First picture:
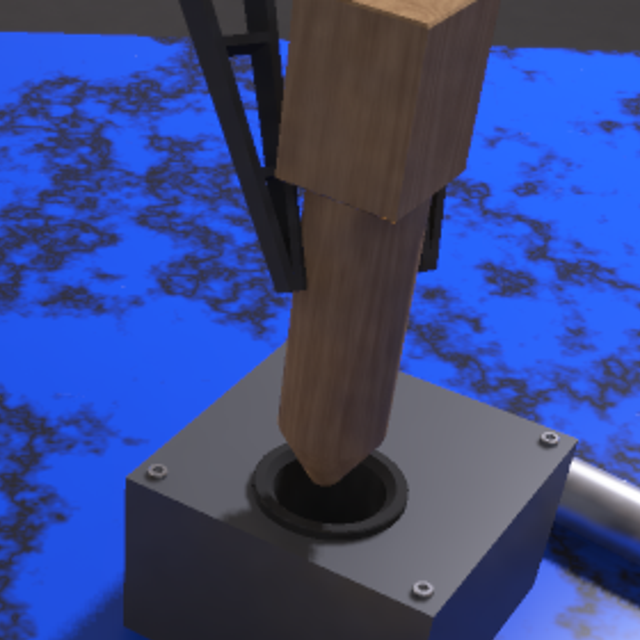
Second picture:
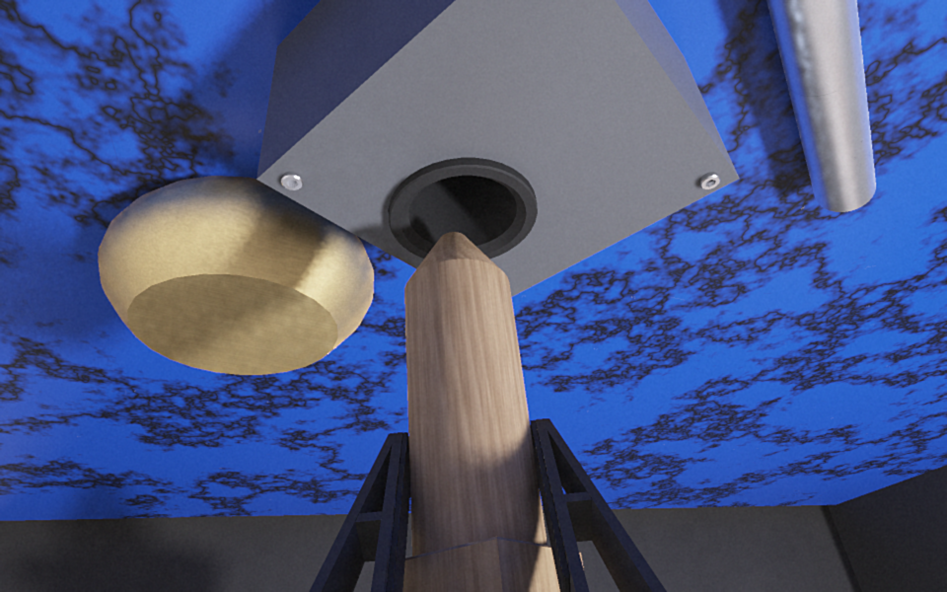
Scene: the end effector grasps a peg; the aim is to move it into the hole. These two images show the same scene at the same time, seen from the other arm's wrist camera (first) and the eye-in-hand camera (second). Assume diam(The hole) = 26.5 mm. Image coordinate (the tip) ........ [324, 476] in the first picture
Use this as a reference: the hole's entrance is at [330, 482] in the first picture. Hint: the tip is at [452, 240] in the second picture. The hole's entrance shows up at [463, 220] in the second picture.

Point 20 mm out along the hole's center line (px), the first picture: [341, 409]
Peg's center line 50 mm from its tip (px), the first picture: [354, 278]
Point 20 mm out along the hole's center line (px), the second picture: [470, 288]
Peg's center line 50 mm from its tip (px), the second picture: [470, 440]
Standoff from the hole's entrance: 4 mm
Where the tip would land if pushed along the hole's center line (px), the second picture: [451, 228]
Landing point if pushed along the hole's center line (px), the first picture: [322, 490]

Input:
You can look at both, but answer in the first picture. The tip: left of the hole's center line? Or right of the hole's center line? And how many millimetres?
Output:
Left, 2 mm

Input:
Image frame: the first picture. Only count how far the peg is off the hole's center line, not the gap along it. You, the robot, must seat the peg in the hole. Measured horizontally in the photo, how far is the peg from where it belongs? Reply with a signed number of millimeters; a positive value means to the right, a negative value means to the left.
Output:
-2 mm

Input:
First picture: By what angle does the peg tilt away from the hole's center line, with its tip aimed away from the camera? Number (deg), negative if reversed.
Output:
0.6

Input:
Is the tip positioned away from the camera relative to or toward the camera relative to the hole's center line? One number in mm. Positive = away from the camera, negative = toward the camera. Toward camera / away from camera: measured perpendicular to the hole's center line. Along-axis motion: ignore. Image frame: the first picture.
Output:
-4

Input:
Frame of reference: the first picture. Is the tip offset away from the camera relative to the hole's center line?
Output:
No

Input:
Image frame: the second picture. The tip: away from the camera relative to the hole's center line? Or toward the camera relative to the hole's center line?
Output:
Away

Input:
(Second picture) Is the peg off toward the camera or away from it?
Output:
away
